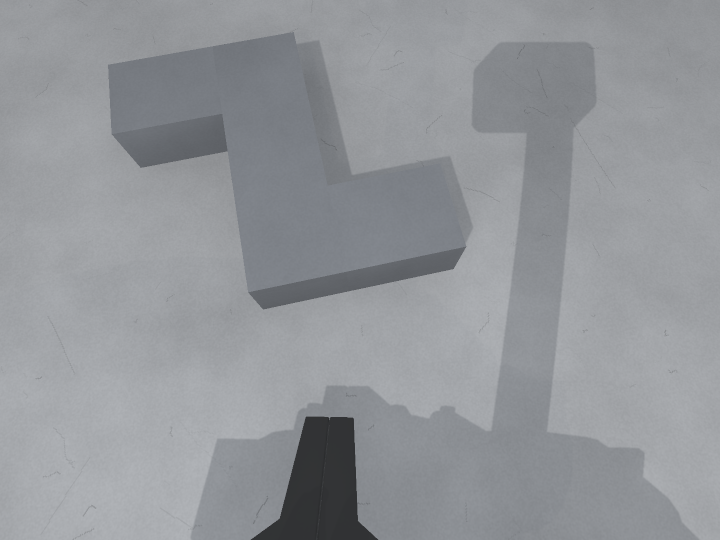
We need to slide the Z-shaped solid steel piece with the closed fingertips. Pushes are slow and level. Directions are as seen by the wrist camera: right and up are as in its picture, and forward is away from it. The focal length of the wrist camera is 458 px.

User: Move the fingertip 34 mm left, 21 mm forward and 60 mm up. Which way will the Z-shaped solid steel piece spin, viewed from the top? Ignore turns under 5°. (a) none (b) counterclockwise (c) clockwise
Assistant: c

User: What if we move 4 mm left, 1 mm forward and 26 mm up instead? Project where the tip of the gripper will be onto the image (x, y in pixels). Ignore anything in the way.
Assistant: (315, 338)

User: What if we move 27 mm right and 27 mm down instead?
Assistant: (423, 522)

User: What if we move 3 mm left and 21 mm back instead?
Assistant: (310, 459)

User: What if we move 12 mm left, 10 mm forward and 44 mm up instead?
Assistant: (293, 278)
